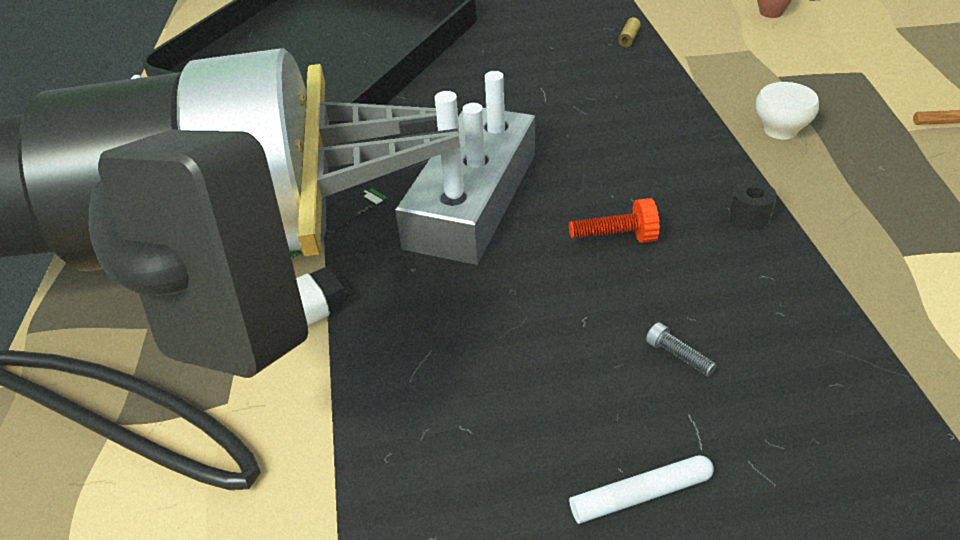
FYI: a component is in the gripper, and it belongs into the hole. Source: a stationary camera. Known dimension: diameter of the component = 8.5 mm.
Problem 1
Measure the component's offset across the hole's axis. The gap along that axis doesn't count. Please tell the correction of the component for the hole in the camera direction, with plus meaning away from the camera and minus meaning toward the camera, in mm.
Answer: +1 mm
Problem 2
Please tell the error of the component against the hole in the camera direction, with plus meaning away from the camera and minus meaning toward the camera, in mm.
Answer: -1 mm
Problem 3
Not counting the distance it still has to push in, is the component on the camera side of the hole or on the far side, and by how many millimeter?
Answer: On the camera side, 1 mm.
